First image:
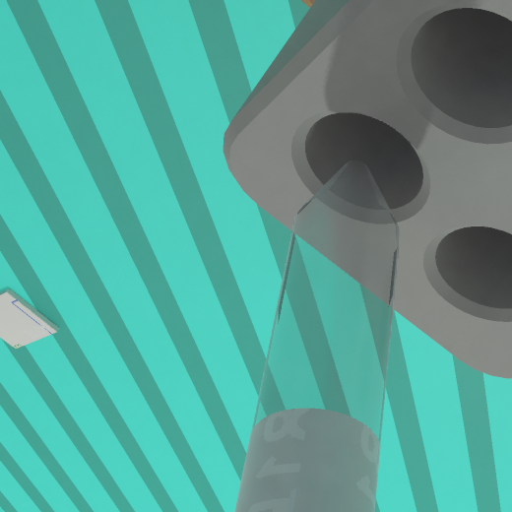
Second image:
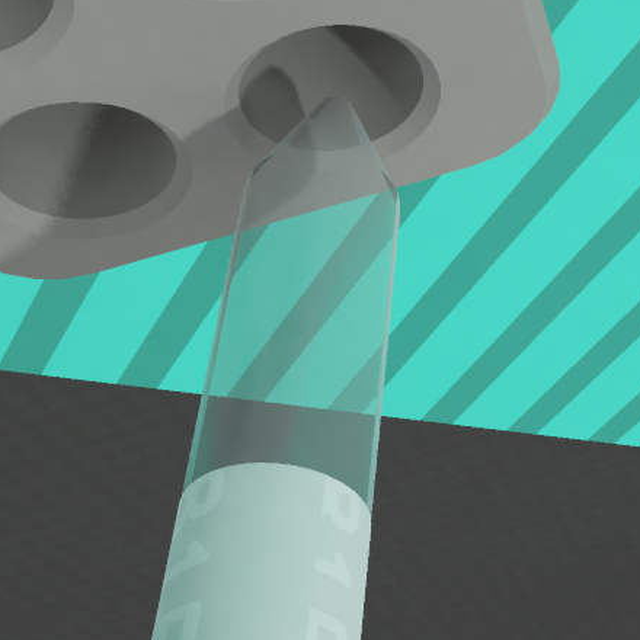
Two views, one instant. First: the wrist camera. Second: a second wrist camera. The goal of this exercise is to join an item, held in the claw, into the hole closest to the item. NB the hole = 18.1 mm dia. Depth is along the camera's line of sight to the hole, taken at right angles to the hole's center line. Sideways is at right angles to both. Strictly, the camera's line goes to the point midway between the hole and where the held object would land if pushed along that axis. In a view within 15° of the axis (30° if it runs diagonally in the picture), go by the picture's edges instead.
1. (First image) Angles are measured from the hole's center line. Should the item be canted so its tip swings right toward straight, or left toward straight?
Right
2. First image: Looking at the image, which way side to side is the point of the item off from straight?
Left
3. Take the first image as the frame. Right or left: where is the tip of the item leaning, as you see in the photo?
left
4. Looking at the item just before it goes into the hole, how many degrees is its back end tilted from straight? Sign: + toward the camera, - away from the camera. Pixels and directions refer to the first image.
+6°
